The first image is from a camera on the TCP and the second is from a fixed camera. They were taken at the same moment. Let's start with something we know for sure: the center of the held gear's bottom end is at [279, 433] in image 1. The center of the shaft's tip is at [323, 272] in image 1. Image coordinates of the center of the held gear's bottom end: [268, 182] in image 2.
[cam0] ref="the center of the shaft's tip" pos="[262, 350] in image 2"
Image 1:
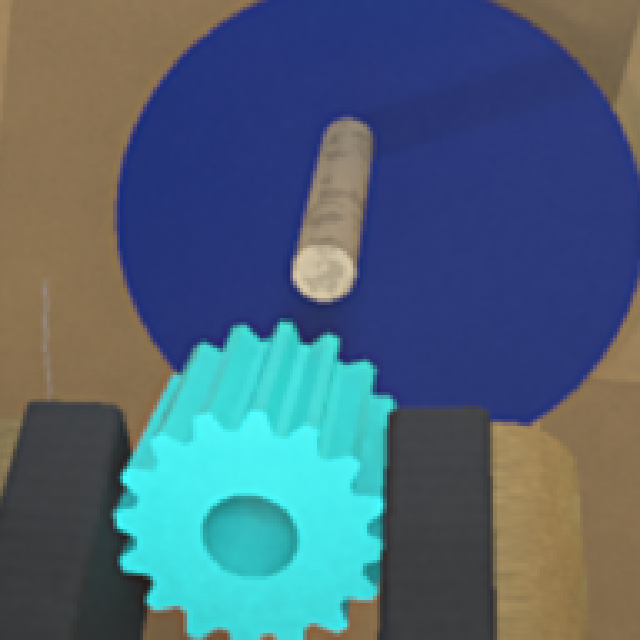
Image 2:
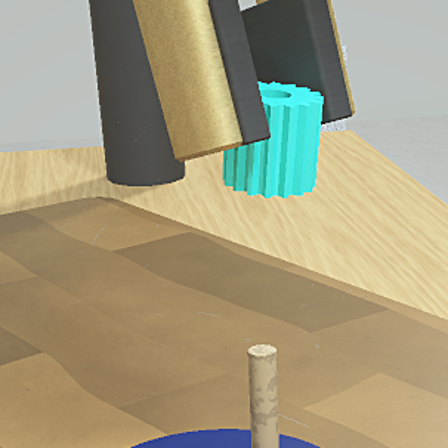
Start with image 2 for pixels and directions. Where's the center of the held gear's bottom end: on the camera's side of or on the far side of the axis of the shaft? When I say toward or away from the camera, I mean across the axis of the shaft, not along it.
camera's side
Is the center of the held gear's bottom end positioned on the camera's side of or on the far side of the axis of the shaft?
camera's side
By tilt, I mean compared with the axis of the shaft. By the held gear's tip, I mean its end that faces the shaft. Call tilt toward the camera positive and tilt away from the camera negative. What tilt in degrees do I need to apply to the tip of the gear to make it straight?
+4.2°
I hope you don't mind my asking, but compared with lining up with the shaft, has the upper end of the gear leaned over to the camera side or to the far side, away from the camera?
Camera side
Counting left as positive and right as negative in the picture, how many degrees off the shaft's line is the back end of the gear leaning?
-5.1°
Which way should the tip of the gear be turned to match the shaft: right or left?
Right
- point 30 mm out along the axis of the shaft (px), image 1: [300, 394]
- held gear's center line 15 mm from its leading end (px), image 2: [272, 118]
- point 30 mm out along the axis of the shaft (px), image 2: [258, 236]
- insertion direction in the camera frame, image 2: [0.02, 0.88, 0.48]
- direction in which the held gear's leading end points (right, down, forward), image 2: [-0.07, 0.84, 0.54]
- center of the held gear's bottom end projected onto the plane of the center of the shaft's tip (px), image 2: [273, 352]
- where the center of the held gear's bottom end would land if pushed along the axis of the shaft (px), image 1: [317, 246]
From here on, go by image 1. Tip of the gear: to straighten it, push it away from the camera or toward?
Toward
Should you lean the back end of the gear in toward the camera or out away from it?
away
